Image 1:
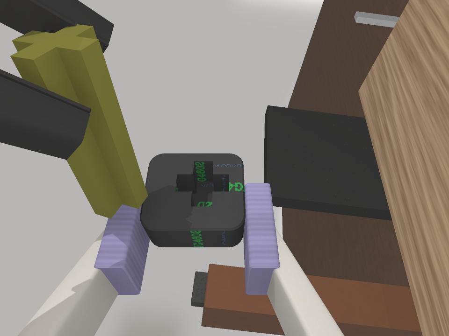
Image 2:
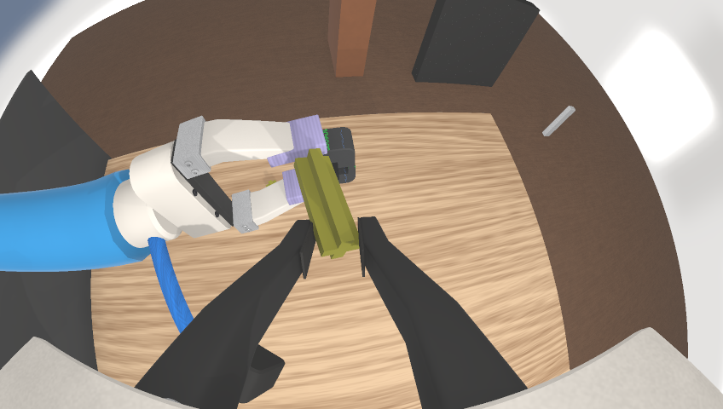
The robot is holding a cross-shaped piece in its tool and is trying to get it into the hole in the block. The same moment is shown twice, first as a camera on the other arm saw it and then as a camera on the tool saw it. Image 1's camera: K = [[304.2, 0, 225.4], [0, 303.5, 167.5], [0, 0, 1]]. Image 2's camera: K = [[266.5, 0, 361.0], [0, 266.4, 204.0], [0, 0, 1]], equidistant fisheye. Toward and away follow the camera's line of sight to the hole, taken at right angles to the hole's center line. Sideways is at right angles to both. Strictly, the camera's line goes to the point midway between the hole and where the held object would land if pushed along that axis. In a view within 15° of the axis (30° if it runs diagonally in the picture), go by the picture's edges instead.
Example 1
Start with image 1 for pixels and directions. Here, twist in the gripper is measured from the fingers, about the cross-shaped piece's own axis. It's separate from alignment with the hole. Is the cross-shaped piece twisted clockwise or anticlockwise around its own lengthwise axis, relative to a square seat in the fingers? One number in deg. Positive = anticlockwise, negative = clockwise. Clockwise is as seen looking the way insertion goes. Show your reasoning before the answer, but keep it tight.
Across its tip, its midline runs from x=103, y=216 to x=134, y=176
Square in the fingers, that would run from x=112, y=217 to x=126, y=175
So it's rolled about 20° clockwise
Answer: -20

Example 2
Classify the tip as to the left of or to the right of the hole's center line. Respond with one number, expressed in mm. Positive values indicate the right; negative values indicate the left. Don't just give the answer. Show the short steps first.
Tip at x=119, y=195, hole at x=202, y=182
Gap along the axis ≈ 9.5 mm
Pushed straight in, it lands at x=126, y=207
Its miss has a component of 79.5 px to the left
Scale that way ≈ 2.54 px/mm
Offset = 79.5 / 2.54 = 31.3 mm
Answer: -31.3

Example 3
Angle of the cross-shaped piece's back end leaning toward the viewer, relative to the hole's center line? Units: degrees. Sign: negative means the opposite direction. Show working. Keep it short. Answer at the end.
Tip at x=119, y=195
50 mm back along its center line: x=66, y=66
If it were straight, that would be at x=57, y=89
The difference has a component of 24.3 px away from the viewer
At about 2.56 px/mm, that's 24.3 / 2.56 = 9.5 mm
Its back end leans asin(9.5 / 50) = 11° that way, so its tip points toward the viewer
Answer: -11

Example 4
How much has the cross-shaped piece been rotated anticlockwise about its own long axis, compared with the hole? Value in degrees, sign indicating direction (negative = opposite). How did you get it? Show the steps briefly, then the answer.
Across its tip, its midline runs from x=103, y=216 to x=134, y=176
Matched to the hole, that would run from x=112, y=217 to x=126, y=175
So it's rolled about 20° clockwise
Answer: -20
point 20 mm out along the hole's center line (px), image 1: x=199, y=153
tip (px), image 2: x=311, y=160
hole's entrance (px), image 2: x=332, y=172
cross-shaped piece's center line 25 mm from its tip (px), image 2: x=323, y=195
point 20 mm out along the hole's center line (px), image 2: x=335, y=197
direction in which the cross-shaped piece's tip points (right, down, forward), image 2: [-0.35, -0.83, 0.44]
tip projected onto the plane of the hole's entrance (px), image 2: x=310, y=147
